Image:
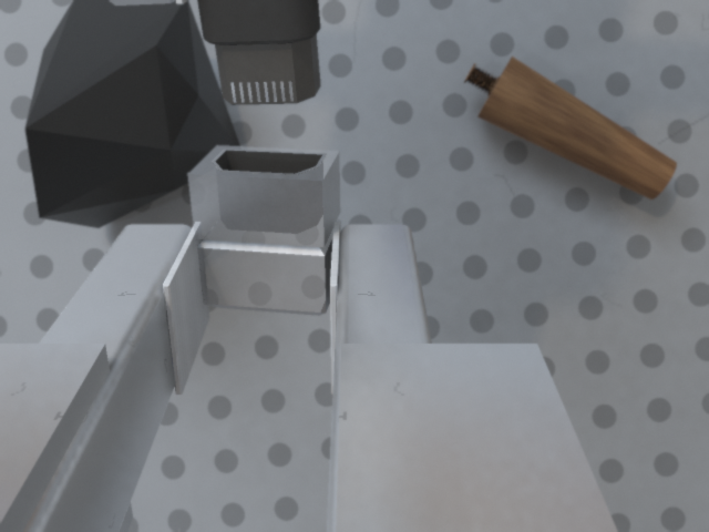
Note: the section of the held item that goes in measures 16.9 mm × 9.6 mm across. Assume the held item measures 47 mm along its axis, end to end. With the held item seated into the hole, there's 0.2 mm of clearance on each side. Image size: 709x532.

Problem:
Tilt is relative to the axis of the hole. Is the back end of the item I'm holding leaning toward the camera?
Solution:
Yes.
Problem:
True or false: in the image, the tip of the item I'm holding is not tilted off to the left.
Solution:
True
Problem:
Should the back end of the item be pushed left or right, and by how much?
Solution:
Right, 3°
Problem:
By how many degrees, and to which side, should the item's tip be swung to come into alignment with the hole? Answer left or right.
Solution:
3 degrees, left
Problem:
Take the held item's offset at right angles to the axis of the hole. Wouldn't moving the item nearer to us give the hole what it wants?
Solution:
Yes
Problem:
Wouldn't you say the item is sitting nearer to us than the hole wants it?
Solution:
No
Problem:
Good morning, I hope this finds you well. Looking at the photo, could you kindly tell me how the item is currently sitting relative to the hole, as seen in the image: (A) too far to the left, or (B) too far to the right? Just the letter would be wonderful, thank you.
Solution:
B
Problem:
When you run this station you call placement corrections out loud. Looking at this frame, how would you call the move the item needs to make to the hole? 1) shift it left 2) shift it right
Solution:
1
